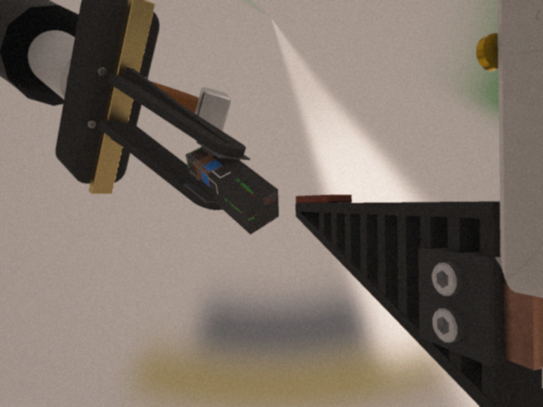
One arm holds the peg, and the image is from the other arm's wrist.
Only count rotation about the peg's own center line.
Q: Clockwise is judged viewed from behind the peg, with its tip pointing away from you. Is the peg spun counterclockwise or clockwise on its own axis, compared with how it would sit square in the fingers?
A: clockwise
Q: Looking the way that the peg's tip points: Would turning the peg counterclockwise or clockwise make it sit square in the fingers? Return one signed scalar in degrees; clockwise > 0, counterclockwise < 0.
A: -31.1
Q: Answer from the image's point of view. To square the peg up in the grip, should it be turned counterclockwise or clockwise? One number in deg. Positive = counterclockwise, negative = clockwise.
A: -31.1
